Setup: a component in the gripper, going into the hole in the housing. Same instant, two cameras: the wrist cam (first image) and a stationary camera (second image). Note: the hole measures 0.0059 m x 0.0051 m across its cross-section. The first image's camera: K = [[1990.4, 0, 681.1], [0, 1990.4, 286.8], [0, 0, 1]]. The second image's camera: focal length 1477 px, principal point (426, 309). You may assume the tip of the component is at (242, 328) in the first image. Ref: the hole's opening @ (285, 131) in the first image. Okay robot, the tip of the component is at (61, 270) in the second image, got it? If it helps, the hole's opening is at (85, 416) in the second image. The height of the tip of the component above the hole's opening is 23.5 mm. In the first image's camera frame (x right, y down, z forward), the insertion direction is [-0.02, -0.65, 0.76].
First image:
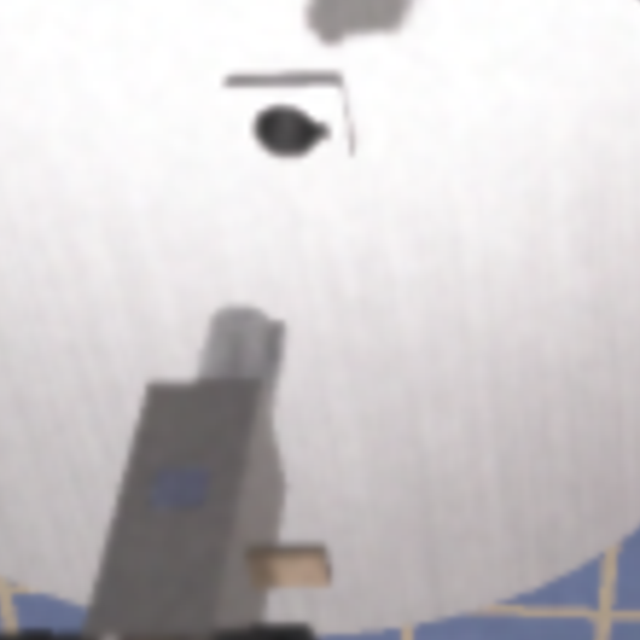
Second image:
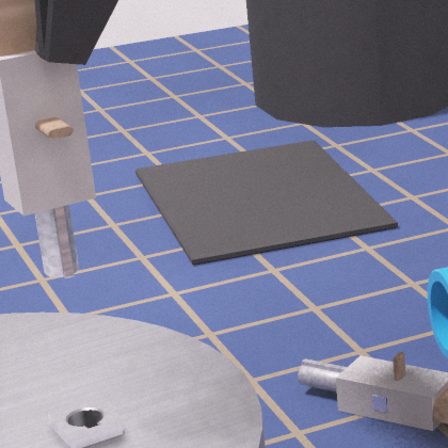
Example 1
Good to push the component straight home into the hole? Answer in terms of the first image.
Yes. It's lined up and straight, so push it straight in.
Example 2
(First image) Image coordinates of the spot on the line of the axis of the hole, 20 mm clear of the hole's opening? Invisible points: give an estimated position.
(249, 295)
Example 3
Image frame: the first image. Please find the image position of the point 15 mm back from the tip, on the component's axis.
(209, 482)
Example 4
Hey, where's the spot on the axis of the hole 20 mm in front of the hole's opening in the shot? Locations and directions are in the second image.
(65, 293)
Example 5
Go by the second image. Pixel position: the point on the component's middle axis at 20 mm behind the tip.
(40, 134)
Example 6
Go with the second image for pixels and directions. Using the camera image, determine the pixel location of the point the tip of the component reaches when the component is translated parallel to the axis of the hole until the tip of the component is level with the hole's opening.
(85, 416)
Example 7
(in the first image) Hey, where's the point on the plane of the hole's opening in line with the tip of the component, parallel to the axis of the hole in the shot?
(285, 131)
